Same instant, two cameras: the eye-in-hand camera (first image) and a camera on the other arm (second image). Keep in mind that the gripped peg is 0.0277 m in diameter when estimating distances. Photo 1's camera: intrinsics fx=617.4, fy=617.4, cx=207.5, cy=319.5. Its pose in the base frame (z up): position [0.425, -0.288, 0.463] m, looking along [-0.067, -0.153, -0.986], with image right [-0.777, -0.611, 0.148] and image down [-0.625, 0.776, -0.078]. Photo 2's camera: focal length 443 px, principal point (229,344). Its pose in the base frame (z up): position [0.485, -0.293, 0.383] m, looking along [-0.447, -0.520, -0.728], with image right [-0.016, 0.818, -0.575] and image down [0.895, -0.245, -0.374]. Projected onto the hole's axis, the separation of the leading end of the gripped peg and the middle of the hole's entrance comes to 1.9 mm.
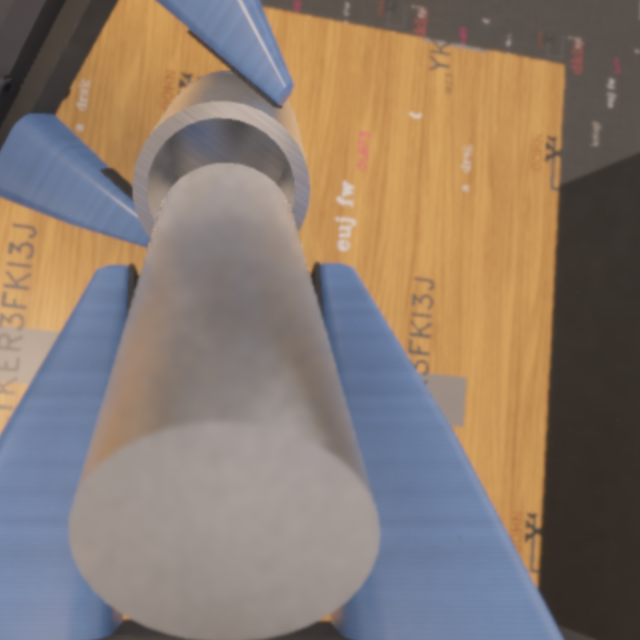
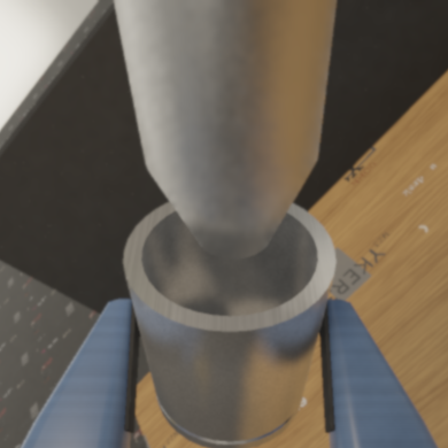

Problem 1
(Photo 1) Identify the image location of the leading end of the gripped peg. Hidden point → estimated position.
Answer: (225,205)
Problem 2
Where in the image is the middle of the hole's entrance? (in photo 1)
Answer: (220,194)
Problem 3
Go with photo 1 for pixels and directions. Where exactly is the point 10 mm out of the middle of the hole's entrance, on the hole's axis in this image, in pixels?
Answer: (217,209)
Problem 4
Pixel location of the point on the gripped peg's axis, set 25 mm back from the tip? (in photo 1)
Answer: (224,247)
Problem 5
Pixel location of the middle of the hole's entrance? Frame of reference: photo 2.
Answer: (229,250)
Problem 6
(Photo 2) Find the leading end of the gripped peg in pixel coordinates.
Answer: (234,235)
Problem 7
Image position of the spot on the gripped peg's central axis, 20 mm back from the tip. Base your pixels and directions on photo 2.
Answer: (230,129)
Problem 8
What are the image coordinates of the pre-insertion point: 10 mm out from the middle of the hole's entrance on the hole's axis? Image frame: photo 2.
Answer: (229,205)
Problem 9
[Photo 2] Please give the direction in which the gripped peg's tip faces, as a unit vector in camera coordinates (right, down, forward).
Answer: [0.04, 0.64, 0.77]
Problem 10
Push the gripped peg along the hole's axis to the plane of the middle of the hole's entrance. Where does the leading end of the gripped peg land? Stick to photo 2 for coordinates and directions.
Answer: (234,243)
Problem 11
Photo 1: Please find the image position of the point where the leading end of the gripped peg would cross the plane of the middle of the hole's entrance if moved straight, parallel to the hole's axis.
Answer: (225,202)
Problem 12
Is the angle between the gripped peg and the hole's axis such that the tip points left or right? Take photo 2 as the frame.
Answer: Right
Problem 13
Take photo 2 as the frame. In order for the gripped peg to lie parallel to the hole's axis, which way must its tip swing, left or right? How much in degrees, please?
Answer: 2.2 degrees left
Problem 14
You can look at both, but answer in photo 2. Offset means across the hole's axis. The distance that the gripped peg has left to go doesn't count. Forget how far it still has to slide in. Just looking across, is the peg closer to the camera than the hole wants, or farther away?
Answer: farther away
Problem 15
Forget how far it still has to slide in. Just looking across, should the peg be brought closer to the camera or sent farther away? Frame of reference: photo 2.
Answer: closer
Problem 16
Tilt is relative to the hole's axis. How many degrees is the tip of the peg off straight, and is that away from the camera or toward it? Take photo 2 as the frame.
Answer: 1.9°, toward the camera
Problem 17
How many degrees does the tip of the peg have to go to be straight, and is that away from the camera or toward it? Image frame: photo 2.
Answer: 1.9°, away from the camera
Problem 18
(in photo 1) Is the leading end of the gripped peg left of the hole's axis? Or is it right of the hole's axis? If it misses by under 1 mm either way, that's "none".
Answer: Right
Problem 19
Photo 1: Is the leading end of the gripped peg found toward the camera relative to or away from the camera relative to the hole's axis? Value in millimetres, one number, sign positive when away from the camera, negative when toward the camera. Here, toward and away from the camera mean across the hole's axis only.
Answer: 1.7
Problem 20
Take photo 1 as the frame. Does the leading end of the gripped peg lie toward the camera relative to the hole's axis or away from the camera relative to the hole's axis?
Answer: Away
